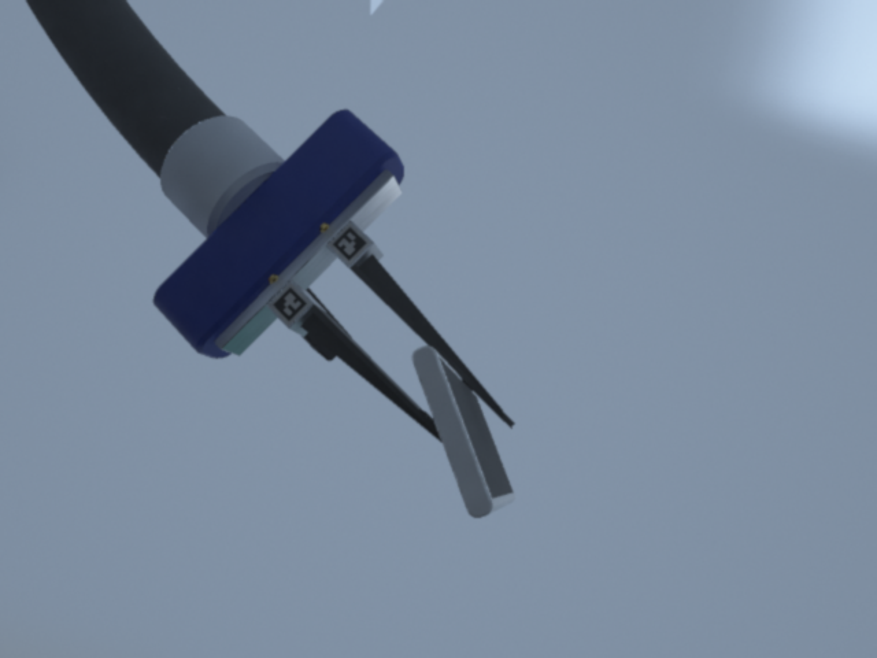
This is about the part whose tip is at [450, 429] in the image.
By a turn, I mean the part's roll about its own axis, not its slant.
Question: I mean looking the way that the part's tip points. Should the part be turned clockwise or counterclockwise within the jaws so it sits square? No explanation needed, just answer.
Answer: Clockwise
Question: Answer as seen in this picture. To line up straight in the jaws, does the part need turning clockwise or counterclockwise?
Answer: Counterclockwise
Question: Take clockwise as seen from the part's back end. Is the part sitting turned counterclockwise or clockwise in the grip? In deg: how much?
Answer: 24° counterclockwise
